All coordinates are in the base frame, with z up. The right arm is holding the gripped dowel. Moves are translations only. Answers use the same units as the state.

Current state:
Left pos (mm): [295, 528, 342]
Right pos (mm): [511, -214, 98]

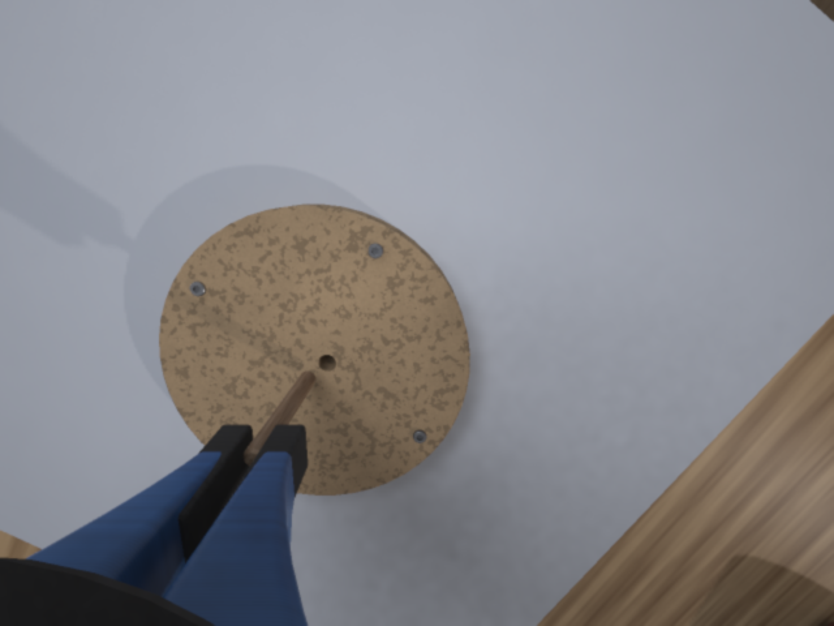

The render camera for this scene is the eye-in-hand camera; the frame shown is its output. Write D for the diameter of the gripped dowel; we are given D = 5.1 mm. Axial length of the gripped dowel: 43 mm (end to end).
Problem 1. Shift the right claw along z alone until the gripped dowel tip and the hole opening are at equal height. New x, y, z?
[511, -214, 95]

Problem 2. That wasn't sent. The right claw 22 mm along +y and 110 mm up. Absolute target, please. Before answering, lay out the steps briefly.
Now at [511, -214, 98]
Move by [0, 22, 110]
x: 511 + 0 = 511
y: -214 + 22 = -192
z: 98 + 110 = 208
Answer: [511, -192, 208]
